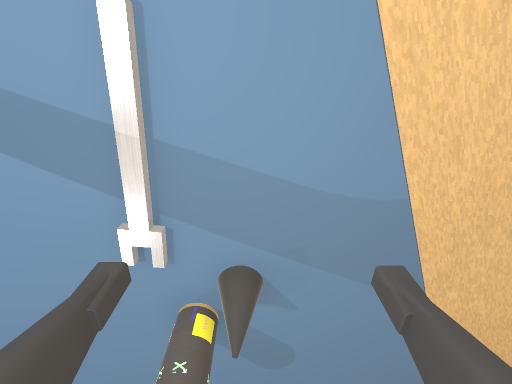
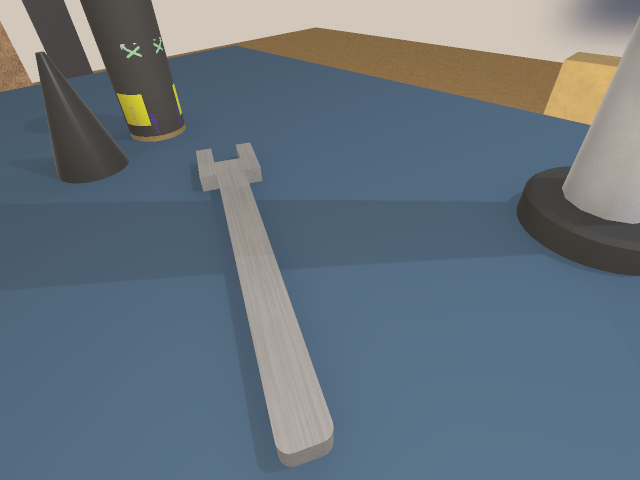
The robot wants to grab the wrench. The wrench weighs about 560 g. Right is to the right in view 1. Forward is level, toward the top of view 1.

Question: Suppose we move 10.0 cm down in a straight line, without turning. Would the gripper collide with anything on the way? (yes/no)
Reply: no
